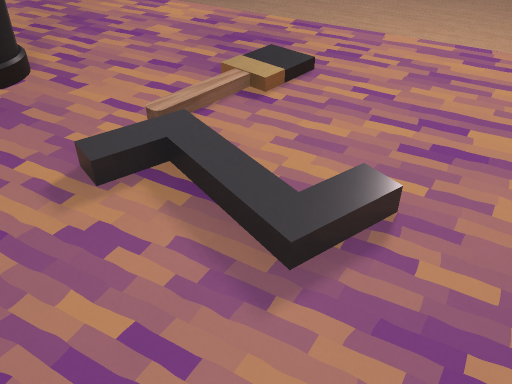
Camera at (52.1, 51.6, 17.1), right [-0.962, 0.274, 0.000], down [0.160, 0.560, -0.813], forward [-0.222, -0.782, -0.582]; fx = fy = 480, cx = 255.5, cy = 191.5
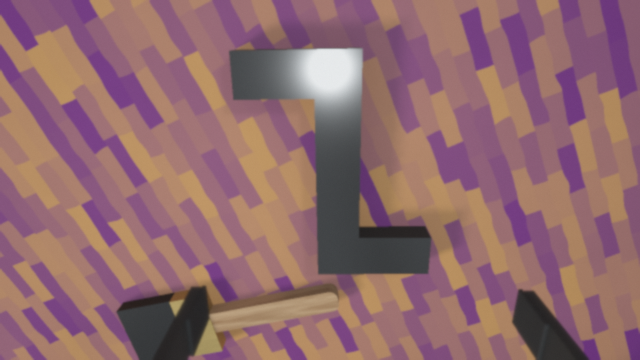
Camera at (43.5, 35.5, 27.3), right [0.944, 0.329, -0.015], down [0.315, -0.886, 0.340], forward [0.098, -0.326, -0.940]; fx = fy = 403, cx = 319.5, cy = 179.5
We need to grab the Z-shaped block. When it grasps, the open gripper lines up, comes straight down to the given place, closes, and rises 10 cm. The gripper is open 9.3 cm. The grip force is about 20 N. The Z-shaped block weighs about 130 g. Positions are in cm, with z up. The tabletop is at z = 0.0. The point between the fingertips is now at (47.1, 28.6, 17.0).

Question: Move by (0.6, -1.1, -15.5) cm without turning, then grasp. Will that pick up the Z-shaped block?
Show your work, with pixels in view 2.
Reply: Open fingertips: (275, 174) and (413, 175)
Their height above the table: 1.6 cm
Way in: clear.
The fingers overlap it by 0.3 cm from their tips.
Width at the pads: 2.9 cm
Once gripped, the pads press on it head-on.
Weight: about 130 g
Center of mass: (337, 168), 0.3 cm horizontally from the middle of where it's gripped
The pads can hold that.
Answer: Yes.
